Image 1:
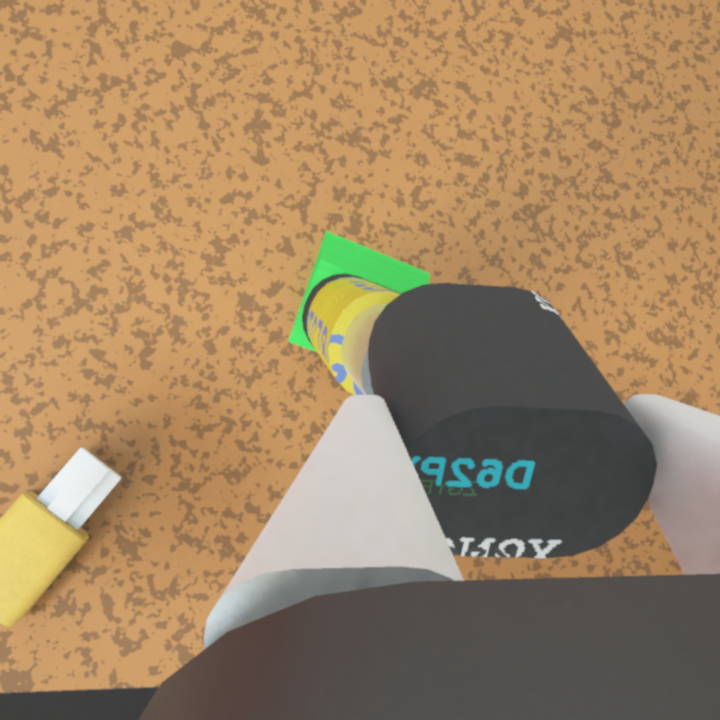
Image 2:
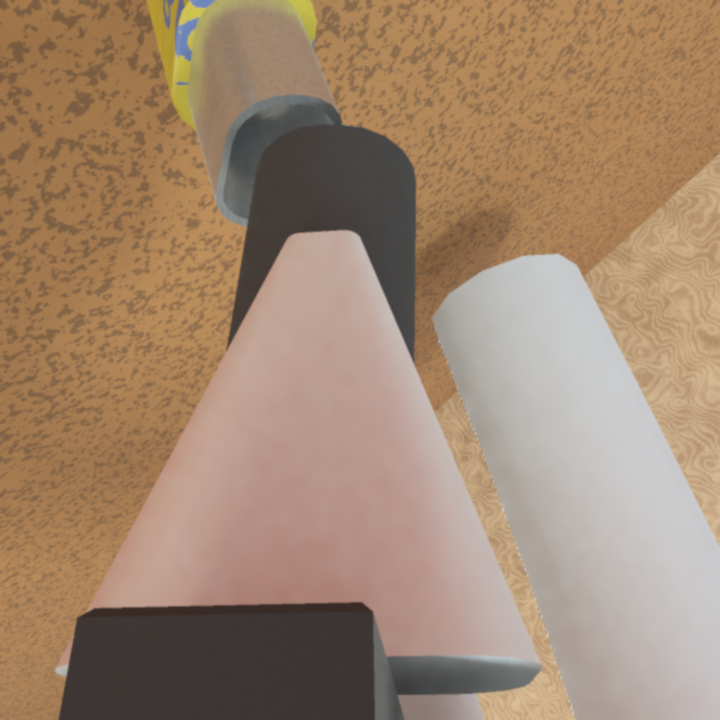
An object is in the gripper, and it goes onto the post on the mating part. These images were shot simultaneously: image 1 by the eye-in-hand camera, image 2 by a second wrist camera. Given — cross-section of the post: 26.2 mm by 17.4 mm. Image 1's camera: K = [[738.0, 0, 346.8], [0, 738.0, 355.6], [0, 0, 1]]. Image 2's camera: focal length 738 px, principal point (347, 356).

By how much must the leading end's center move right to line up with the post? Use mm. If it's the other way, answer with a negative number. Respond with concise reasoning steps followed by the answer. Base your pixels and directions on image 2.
Leading end at (338, 207), post at (278, 167)
Gap along the axis ≈ 8.6 mm
Pushed straight on, it lands at (322, 165)
Its miss has a component of 42.5 px right
Scale that way ≈ 6.68 px/mm
Offset = 42.5 / 6.68 = 6.4 mm
=> -6.4

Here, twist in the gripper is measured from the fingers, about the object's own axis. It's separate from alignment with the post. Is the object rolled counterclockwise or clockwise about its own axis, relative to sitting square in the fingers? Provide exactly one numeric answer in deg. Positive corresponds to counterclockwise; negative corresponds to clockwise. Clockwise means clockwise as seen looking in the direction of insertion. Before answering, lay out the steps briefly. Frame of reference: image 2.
Across its leading end, its midline runs from (262, 206) to (415, 208)
Square in the fingers, that would run from (263, 209) to (415, 205)
So it's rolled about 3° clockwise
=> -3

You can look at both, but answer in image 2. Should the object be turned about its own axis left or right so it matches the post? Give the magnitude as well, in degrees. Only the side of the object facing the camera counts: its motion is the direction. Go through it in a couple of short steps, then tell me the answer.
Across its leading end, its midline runs from (262, 206) to (415, 208)
Matched to the post, that would run from (263, 189) to (410, 224)
So it's rolled about 18° left
=> 18 deg right

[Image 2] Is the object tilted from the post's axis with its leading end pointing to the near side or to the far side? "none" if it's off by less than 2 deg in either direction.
far side

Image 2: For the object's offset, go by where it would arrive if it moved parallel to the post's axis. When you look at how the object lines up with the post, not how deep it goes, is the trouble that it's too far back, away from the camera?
Yes

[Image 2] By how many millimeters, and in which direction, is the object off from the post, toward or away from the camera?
2.8 mm away from the camera

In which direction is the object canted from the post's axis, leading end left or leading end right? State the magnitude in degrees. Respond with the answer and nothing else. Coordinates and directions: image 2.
19 deg right

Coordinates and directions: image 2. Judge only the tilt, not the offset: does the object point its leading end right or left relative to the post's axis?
right
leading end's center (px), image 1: (465, 348)
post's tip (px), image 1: (436, 379)
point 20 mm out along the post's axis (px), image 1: (473, 407)
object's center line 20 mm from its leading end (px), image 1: (496, 420)
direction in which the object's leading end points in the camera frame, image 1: [-0.07, -0.49, 0.87]
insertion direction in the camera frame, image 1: [-0.15, -0.17, 0.97]
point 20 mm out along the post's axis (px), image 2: (313, 273)
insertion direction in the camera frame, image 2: [-0.28, -0.84, 0.47]
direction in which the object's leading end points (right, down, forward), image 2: [0.06, -0.85, 0.52]
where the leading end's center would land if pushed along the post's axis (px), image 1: (450, 340)

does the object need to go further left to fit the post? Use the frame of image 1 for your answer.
yes

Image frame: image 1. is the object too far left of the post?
no

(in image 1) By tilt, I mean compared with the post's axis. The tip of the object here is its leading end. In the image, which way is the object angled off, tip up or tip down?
Tip up

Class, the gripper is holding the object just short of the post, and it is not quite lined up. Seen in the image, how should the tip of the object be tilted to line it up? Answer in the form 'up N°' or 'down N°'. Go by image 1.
down 19°
